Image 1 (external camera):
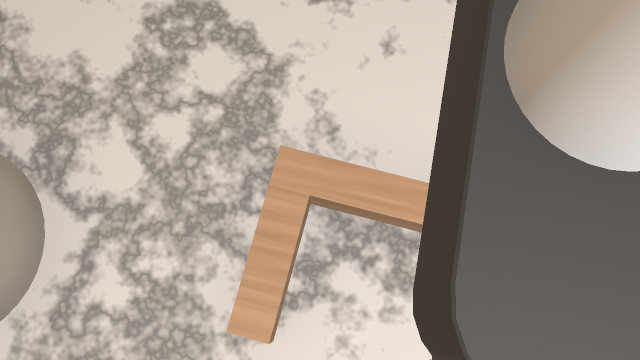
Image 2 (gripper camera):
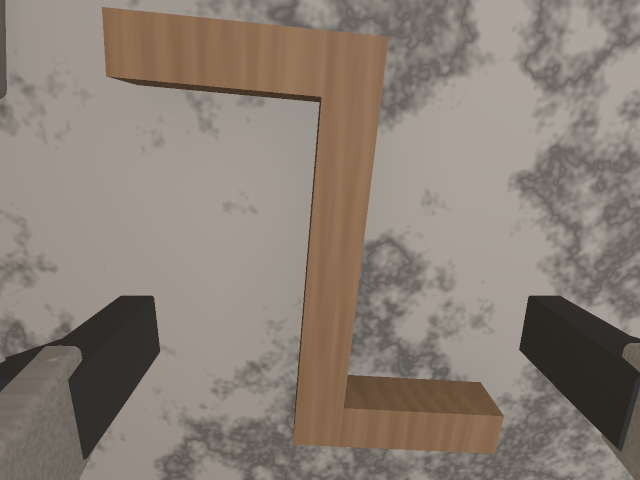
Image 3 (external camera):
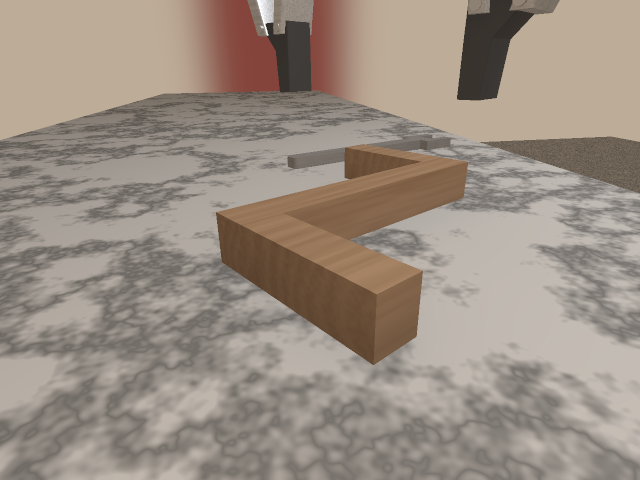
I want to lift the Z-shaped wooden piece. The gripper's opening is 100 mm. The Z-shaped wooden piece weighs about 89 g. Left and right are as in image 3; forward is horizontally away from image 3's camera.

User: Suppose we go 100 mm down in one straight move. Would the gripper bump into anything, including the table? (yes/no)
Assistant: yes
